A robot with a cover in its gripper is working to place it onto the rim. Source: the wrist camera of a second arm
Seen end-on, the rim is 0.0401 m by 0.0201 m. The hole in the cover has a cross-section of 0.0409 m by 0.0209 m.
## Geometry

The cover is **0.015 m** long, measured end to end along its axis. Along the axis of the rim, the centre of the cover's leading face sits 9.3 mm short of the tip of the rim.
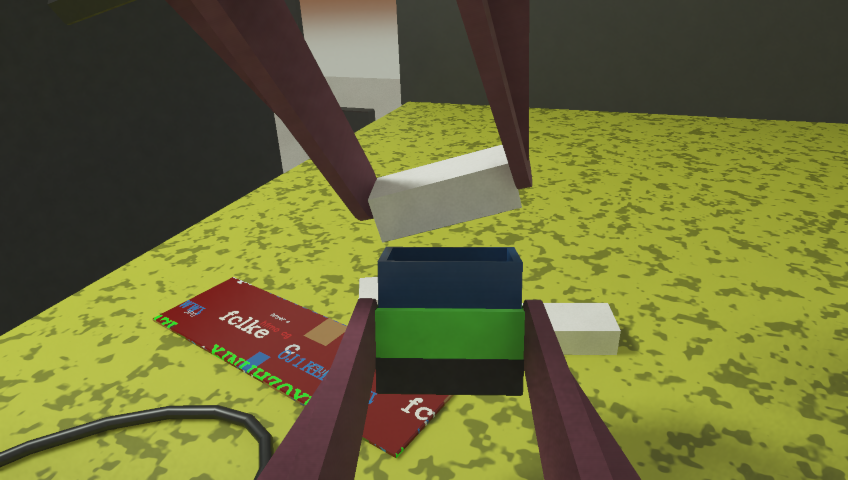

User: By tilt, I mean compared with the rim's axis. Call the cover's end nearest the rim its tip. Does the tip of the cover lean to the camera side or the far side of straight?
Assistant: It leans to the far side, by 11°.
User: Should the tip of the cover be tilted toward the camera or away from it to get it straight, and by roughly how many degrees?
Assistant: Toward the camera, 11°
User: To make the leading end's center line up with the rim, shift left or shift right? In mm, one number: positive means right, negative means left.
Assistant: -0.2
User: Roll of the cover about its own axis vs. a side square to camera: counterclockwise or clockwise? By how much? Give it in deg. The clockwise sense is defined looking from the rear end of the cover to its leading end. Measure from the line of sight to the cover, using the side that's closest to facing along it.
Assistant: Clockwise, 4°
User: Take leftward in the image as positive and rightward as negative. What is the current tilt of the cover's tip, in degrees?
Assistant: -15°
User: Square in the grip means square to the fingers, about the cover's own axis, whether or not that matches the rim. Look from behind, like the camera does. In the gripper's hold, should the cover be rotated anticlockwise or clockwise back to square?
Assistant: It should be rotated clockwise by 9 degrees.
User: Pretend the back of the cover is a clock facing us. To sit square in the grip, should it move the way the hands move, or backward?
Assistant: It should move the way the hands move, 9°.
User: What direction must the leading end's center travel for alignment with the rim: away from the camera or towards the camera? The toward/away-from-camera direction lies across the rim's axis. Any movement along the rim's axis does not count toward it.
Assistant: Towards
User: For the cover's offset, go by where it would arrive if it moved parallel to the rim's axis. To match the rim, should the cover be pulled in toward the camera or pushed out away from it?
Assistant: Pulled in
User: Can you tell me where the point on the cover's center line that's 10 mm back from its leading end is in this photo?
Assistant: (442, 184)
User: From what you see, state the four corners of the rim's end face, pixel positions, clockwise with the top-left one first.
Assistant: (385, 246), (514, 247), (523, 262), (377, 261)
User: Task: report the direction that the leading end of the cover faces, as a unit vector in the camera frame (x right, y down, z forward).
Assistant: [0.27, 0.89, 0.36]
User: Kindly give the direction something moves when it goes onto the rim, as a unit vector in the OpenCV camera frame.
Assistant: [0.00, 0.98, 0.20]
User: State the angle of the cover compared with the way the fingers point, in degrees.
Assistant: 27°
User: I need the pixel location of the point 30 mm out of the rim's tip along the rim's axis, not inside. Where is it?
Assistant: (450, 150)
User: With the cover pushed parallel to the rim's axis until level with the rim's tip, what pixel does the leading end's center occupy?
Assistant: (450, 240)
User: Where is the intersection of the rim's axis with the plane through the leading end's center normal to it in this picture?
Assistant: (449, 222)
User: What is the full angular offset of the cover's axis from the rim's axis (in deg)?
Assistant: 19°
